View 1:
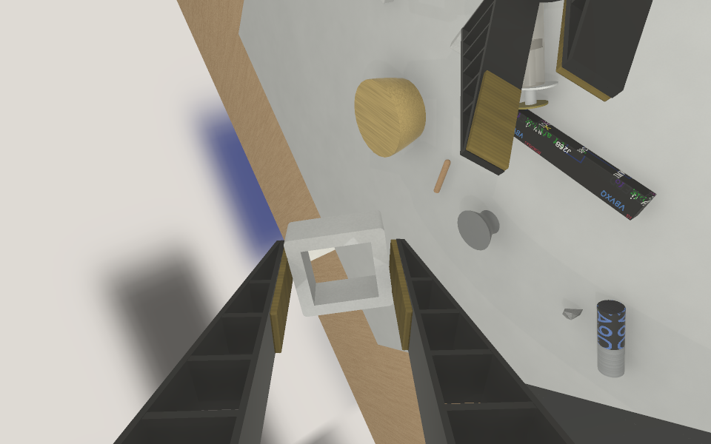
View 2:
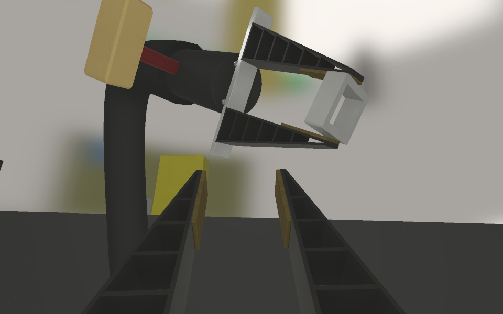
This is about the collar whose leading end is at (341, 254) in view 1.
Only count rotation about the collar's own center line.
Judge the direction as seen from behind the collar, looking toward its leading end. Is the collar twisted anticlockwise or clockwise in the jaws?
anticlockwise
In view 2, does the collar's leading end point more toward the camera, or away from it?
toward
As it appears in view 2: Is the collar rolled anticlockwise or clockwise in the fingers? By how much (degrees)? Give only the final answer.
9° clockwise
